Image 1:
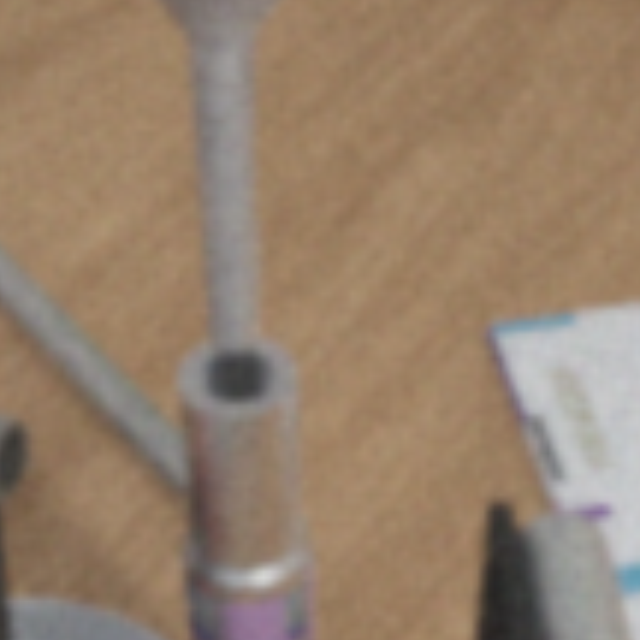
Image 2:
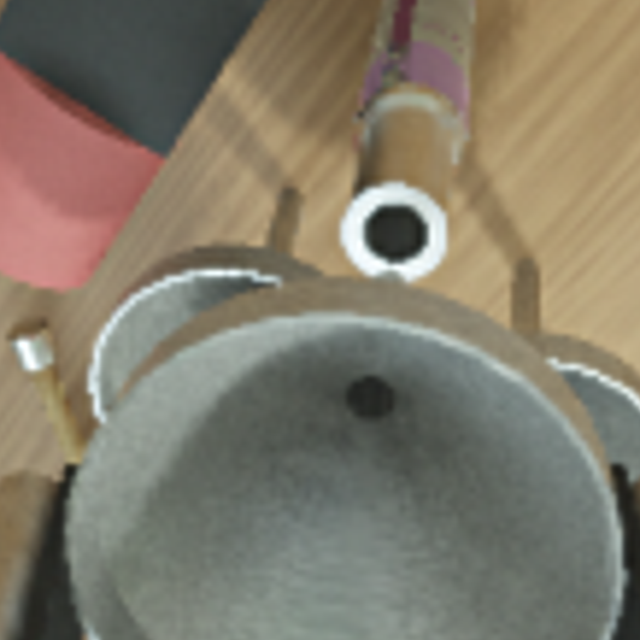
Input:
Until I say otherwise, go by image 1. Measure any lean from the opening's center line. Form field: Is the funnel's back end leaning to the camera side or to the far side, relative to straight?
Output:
The back end leans 10° to the far side.
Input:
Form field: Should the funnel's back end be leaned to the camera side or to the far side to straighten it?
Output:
The back end should be leaned 10° to the camera side.
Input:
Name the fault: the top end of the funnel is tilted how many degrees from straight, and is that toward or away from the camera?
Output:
10 degrees away from the camera
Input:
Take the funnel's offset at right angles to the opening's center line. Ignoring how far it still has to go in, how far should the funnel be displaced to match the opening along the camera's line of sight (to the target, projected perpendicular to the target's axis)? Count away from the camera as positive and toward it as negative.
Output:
+4 mm
